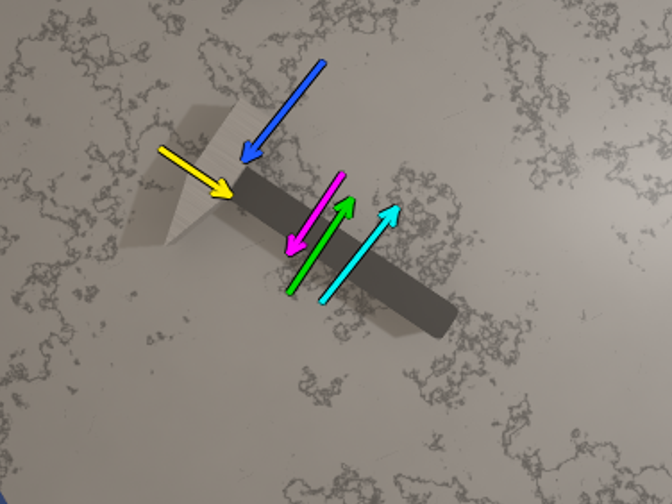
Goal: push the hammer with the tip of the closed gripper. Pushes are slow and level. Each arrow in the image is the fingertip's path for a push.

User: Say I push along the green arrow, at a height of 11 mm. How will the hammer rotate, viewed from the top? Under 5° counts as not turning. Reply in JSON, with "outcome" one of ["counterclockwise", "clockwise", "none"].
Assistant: {"outcome": "counterclockwise"}
